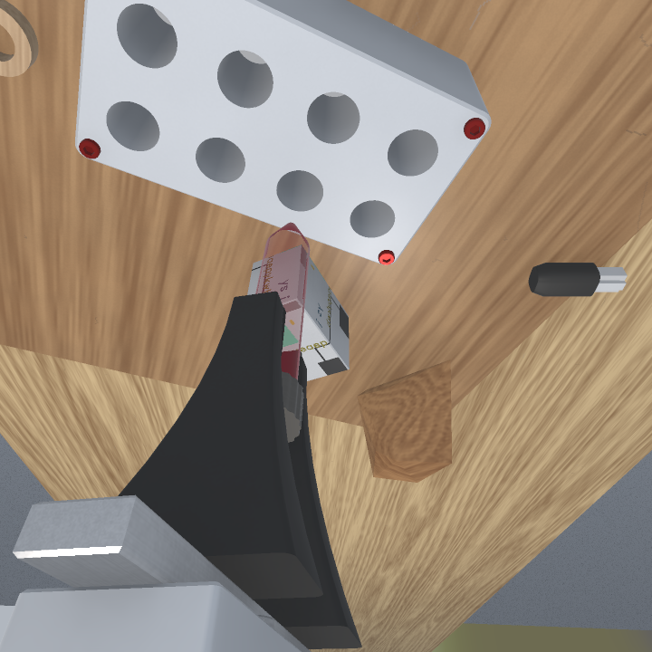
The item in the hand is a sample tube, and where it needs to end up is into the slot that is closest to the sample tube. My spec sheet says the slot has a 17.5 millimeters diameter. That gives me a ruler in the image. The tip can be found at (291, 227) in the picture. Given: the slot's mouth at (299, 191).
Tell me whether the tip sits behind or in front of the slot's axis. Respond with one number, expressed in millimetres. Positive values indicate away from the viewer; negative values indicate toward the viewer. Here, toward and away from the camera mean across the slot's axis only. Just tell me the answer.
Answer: 4
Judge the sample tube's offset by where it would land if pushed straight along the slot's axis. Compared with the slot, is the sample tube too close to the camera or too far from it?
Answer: Too far
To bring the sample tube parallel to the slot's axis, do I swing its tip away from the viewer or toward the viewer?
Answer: toward
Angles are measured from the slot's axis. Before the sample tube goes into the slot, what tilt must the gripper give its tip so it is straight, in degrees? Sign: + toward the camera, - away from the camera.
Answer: +4°
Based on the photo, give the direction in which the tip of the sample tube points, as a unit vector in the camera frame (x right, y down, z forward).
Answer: [0.03, -0.69, 0.72]
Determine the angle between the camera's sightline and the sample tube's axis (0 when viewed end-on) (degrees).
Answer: 33°
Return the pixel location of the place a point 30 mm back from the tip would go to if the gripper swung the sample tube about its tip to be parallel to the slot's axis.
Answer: (284, 284)
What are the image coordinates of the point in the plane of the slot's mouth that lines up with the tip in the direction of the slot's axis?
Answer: (294, 199)
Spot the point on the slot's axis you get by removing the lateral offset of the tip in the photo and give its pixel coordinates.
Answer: (297, 219)
